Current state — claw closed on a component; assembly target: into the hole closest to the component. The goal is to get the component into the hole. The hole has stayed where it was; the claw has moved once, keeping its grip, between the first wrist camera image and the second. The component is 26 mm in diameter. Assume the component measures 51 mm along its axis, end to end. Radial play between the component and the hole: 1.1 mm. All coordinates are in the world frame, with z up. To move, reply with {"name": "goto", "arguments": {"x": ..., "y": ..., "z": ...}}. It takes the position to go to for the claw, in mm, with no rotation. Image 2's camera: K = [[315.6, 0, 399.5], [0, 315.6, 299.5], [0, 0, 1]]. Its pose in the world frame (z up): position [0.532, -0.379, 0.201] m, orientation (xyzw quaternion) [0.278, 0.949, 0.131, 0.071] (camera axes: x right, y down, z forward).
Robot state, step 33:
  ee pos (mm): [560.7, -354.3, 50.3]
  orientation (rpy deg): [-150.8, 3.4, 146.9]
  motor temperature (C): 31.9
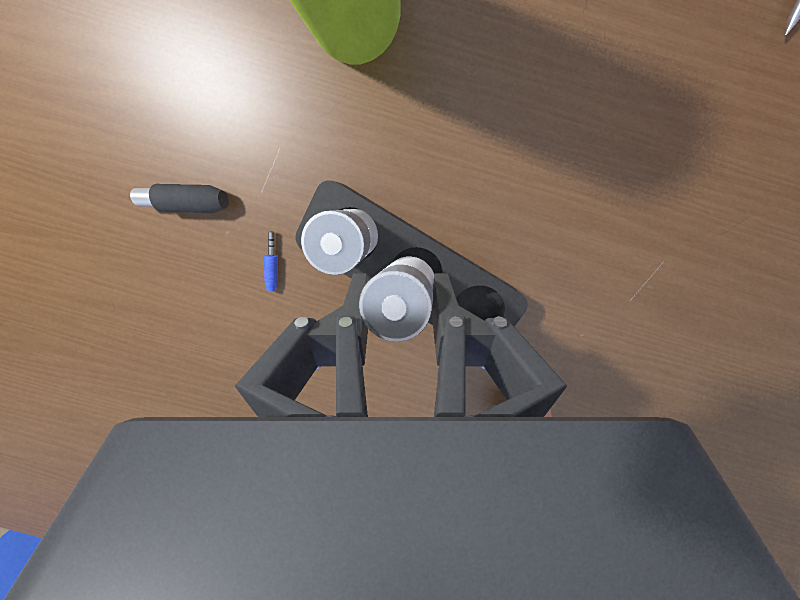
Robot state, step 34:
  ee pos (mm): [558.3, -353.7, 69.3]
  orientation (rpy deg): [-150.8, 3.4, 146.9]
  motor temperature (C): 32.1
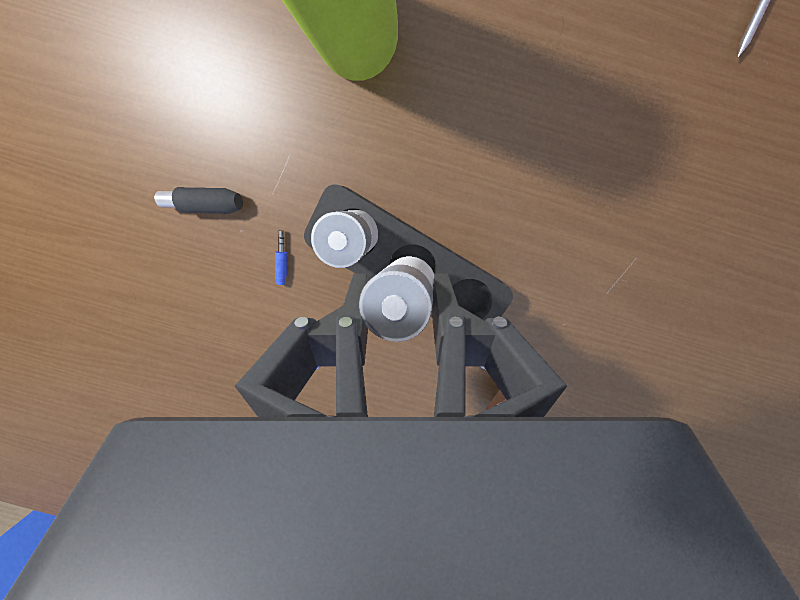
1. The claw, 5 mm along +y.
{"name": "goto", "arguments": {"x": 558.3, "y": -348.7, "z": 69.3}}
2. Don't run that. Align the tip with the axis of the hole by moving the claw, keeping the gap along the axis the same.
{"name": "goto", "arguments": {"x": 556.7, "y": -354.7, "z": 69.3}}
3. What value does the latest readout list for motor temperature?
32.1 C
